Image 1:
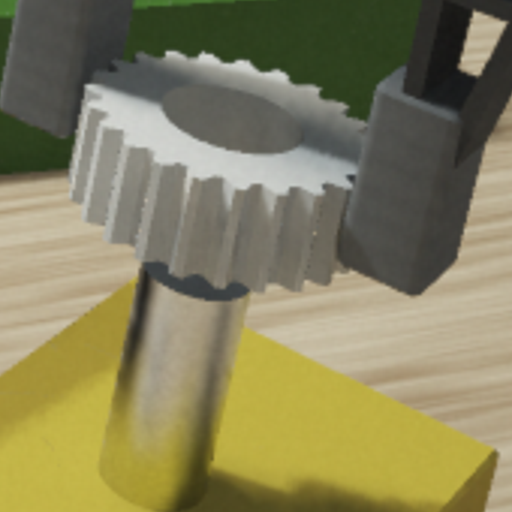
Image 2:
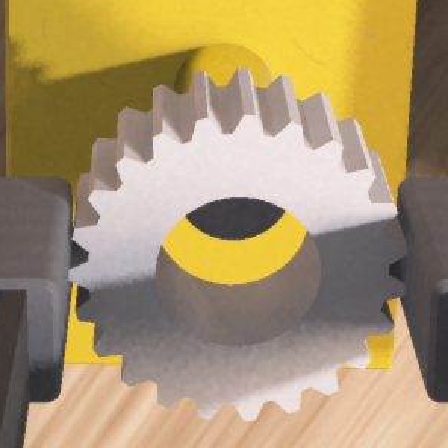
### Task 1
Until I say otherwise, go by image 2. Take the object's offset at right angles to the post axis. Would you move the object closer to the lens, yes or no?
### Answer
No
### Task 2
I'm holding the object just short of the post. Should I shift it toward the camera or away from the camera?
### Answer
I should shift it away from the camera.
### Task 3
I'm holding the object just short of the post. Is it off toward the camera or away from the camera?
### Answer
It's off toward the camera.
